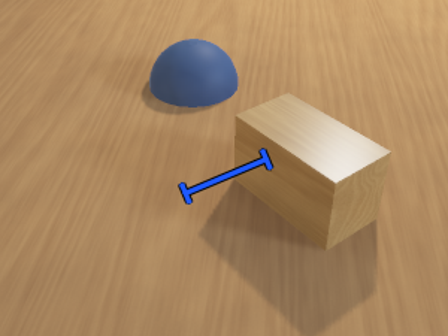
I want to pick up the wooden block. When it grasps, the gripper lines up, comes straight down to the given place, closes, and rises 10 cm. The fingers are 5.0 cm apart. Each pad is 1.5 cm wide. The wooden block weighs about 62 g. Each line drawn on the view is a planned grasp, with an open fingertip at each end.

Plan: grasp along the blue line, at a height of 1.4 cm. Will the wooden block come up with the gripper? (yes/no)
no
